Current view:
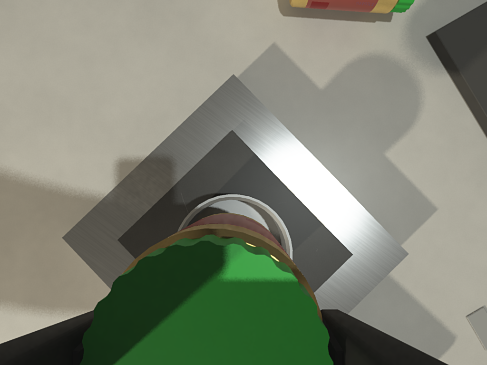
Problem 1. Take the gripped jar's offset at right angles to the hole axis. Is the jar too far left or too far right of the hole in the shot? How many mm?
Left, 1.6 mm
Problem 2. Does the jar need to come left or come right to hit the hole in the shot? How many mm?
Right, 1.6 mm
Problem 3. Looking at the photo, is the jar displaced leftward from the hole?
Yes
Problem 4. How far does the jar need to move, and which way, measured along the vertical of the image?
1.6 mm toward the top
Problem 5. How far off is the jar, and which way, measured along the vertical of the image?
1.6 mm toward the bottom
